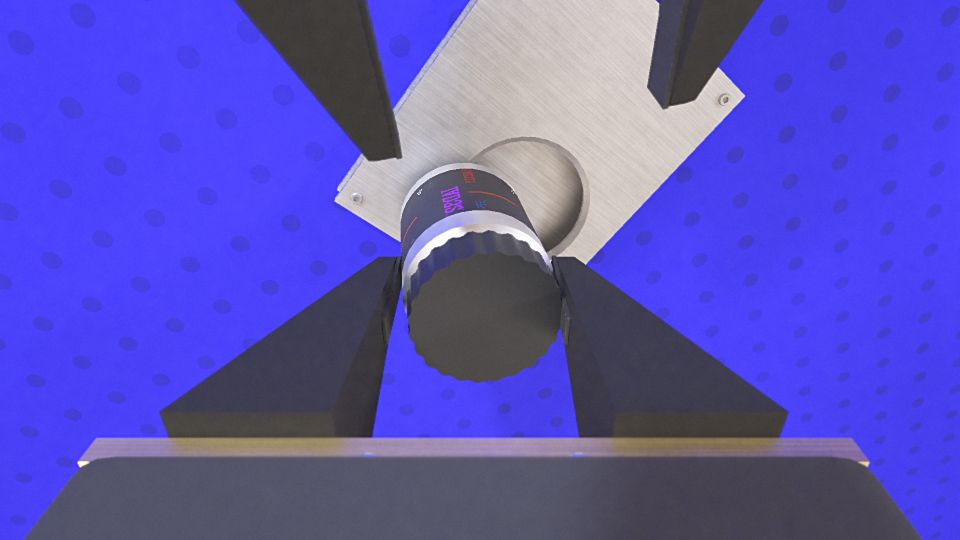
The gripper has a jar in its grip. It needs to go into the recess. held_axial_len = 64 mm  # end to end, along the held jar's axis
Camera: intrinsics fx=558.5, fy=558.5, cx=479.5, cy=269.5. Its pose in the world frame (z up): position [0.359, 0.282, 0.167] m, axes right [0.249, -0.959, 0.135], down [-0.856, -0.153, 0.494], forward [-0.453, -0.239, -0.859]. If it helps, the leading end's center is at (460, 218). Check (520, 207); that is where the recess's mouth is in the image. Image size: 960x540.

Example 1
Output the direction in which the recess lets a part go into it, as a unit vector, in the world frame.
[0.00, 0.00, -1.00]
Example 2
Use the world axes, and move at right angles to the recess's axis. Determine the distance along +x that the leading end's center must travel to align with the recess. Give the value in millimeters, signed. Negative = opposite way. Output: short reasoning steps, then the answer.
Move right ≈ 21.5 mm, along [0.56, -0.83, 0.00]
Move to the far side ≈ 5.9 mm, along [-0.83, -0.56, 0.00]
x: 21.5 × 0.56 + 5.9 × -0.83 = 7.1 mm
Answer: 7.1
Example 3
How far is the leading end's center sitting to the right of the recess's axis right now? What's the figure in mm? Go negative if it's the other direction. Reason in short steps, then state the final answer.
Leading end at (460, 218), recess at (520, 207)
Gap along the axis ≈ 3.8 mm
Pushed straight in, it lands at (459, 214)
Its miss has a component of 59.4 px left
Scale that way ≈ 2.76 px/mm
Offset = 59.4 / 2.76 = 21.5 mm
Answer: -21.5
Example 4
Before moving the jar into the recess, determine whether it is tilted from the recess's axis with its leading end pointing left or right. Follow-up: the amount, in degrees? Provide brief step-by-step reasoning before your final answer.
Leading end at (460, 218)
50 mm back along its center line: (479, 293)
If it were straight, that would be at (479, 293)
The difference has a component of 0.0 px right
At about 3.58 px/mm, that's 0.0 / 3.58 = 0.0 mm
Its rear end leans asin(0.0 / 50) = 0° that way
Answer: 0°
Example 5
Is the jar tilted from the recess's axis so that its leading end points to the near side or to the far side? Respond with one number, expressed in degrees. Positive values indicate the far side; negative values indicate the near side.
0
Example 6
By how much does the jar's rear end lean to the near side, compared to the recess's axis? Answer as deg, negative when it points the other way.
0
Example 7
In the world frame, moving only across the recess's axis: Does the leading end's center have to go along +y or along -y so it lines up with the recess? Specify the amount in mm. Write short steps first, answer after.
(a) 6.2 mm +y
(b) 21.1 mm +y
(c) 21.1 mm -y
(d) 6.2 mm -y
Move right ≈ 21.5 mm, along [0.56, -0.83, 0.00]
Move to the far side ≈ 5.9 mm, along [-0.83, -0.56, 0.00]
y: 21.5 × -0.83 + 5.9 × -0.56 = -21.1 mm
Answer: c
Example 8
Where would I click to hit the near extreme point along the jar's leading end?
(441, 170)
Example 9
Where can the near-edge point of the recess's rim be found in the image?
(500, 147)
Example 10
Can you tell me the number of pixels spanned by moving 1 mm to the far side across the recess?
2.5
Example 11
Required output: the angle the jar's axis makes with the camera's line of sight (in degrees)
25°
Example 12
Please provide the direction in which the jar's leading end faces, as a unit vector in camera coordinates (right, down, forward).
[-0.14, -0.49, 0.86]
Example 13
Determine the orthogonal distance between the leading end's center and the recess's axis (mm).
22.3 mm
